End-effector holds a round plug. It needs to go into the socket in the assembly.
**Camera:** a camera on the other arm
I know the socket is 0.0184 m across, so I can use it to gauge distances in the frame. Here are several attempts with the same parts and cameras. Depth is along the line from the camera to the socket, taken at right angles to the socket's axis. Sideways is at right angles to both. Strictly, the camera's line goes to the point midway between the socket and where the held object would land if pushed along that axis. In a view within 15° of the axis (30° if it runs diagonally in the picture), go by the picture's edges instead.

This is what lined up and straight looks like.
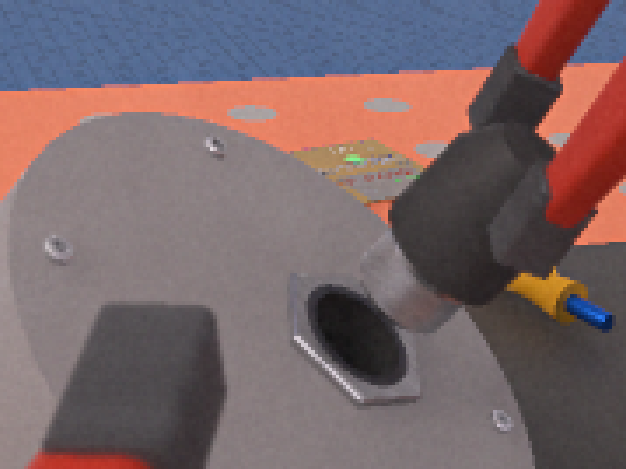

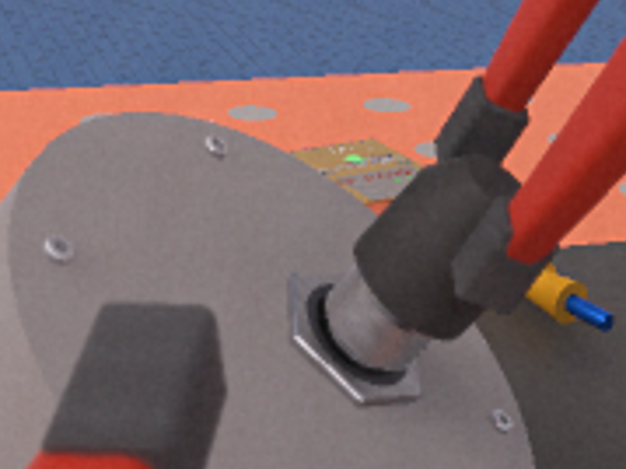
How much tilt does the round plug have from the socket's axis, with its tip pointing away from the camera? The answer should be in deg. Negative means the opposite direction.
-3.4
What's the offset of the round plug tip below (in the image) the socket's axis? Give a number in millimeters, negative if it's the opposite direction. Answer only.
1
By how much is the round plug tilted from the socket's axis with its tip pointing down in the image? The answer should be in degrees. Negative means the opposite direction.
1.6
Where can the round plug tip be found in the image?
(358, 339)
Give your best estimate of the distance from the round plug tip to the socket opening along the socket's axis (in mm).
3

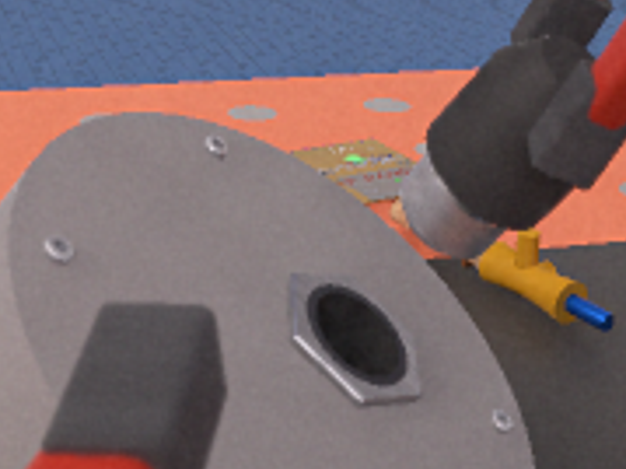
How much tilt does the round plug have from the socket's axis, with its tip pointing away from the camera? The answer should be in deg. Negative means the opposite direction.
7.3
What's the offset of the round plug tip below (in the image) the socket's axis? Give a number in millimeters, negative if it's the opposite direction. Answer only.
-4
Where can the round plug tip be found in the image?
(435, 224)
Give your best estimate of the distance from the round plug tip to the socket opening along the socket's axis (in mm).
27

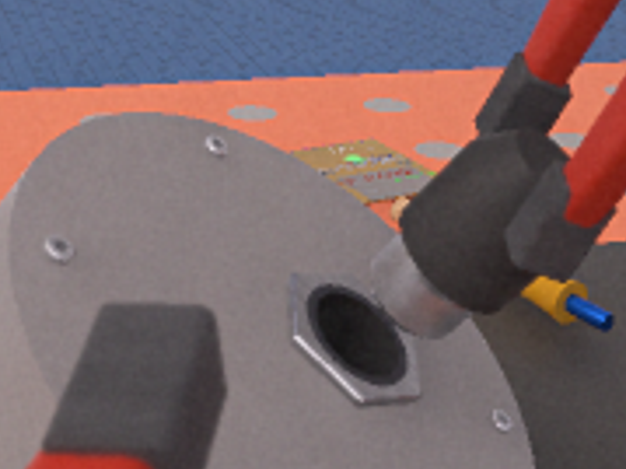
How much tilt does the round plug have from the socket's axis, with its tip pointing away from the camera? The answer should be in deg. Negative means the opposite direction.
2.2
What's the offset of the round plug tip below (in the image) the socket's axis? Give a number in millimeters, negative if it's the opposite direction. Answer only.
2
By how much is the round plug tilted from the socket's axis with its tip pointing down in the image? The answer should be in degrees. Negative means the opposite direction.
-1.3
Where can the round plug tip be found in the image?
(402, 304)
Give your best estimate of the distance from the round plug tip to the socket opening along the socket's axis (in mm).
12

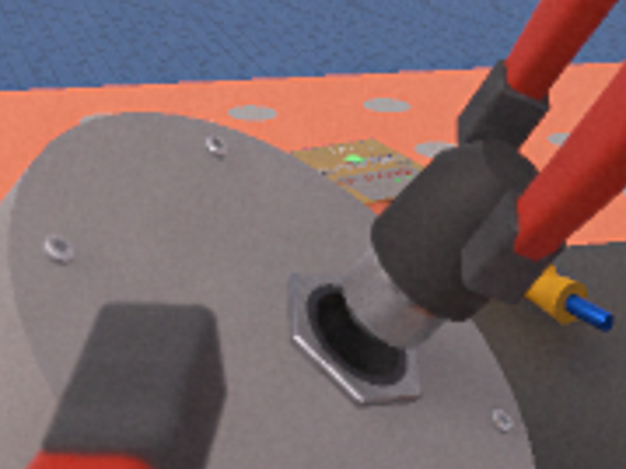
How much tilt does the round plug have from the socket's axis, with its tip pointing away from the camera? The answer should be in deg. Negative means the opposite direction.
0.2
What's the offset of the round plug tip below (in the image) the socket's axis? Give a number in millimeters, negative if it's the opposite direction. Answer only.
0
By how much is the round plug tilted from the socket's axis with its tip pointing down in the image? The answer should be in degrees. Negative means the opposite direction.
0.4
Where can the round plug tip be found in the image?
(375, 316)
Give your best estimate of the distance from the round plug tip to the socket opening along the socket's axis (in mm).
5

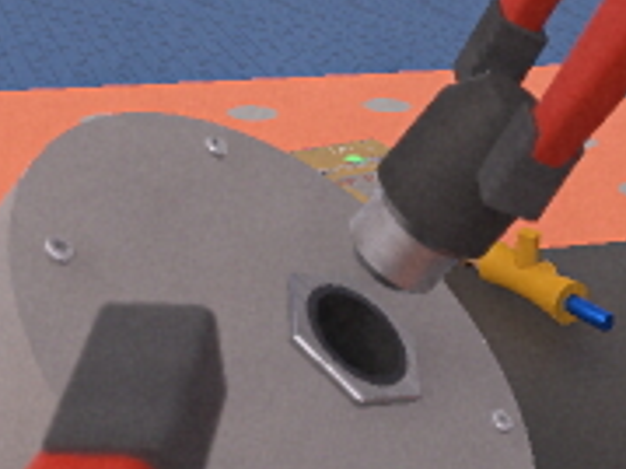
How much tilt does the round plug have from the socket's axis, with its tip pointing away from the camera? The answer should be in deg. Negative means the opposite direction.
-5.2
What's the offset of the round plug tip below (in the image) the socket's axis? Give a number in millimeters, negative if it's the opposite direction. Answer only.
-5
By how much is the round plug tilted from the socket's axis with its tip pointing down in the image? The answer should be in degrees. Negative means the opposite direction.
3.3
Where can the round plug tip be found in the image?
(382, 265)
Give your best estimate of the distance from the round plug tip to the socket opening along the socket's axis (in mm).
14
